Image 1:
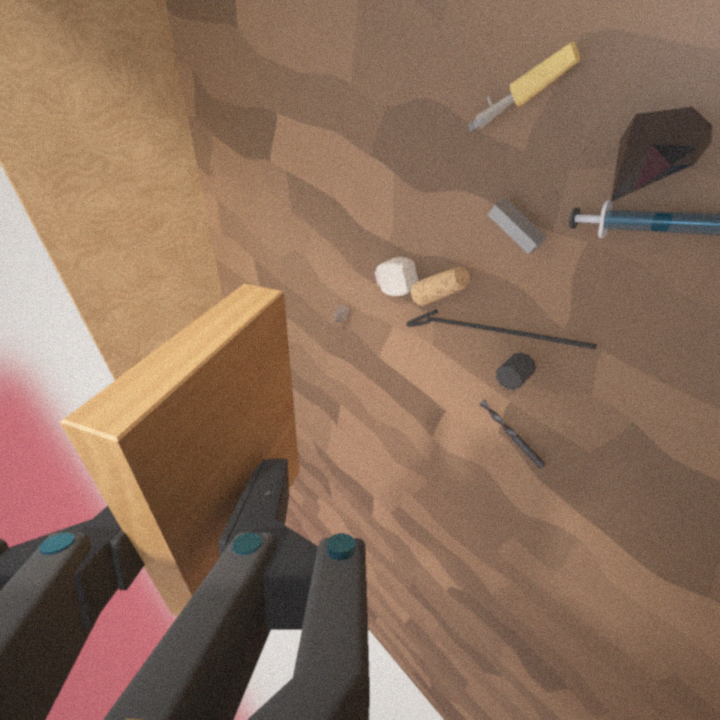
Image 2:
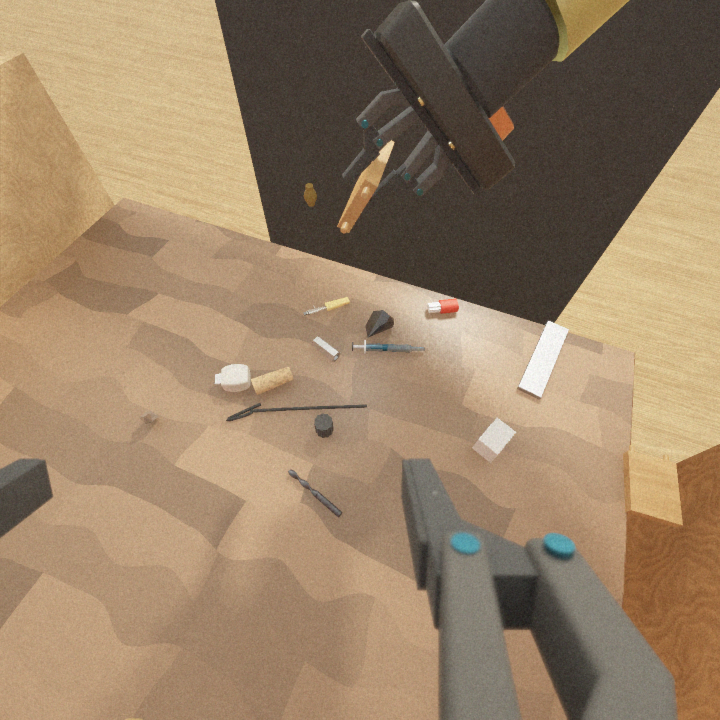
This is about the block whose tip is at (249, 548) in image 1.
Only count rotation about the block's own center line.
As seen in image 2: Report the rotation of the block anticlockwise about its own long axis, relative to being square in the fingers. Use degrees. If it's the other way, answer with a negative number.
19

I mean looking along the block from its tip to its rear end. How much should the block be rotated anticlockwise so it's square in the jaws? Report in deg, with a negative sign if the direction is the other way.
-19

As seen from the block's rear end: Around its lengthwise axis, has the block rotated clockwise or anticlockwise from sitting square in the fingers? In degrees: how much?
19° clockwise

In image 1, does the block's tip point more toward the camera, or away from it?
Away

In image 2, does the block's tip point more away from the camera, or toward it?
Toward
